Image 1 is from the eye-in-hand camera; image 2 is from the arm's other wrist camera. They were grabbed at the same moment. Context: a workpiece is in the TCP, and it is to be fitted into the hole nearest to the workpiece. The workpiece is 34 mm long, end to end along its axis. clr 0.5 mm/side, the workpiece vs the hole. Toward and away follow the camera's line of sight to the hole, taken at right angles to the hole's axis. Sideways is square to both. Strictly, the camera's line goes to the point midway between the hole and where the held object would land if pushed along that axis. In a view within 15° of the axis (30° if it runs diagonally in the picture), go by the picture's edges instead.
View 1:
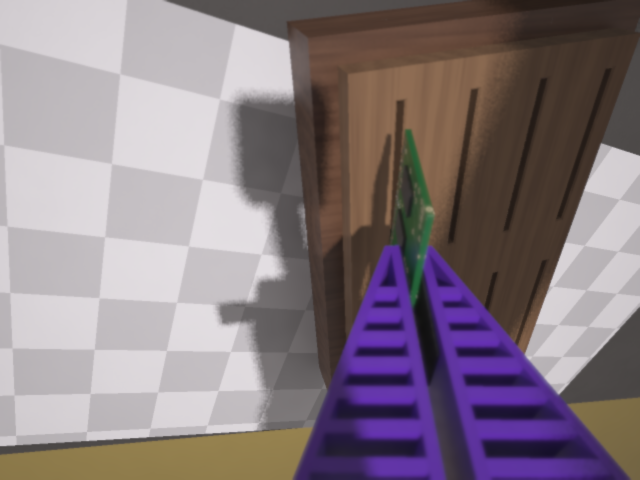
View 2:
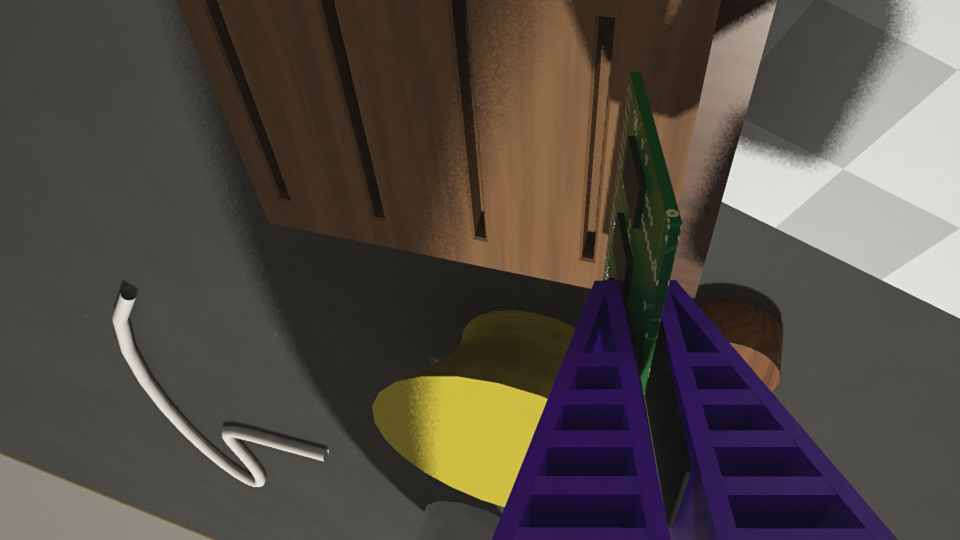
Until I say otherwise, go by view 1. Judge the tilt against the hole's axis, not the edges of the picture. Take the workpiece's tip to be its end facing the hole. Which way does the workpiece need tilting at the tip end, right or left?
Left
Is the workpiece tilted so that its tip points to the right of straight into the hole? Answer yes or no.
yes
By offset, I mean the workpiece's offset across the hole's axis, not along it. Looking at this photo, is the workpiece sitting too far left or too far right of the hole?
It's sitting too far left.
